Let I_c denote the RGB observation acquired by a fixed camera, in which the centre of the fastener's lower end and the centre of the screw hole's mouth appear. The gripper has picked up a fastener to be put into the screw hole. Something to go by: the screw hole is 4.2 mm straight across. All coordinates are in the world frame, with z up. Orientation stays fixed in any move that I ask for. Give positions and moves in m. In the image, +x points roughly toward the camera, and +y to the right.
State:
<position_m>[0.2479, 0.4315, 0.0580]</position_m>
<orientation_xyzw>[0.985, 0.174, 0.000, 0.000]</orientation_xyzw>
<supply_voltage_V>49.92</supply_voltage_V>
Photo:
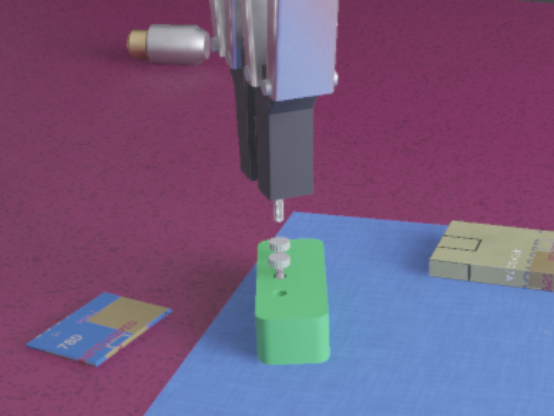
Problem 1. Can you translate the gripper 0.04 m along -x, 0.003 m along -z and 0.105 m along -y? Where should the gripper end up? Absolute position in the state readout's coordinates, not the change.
[0.2079, 0.3265, 0.0550]
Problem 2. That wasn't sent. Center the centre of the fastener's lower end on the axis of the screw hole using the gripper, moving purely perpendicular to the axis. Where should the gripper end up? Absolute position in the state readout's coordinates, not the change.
[0.2471, 0.4308, 0.0580]
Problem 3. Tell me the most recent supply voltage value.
49.92 V
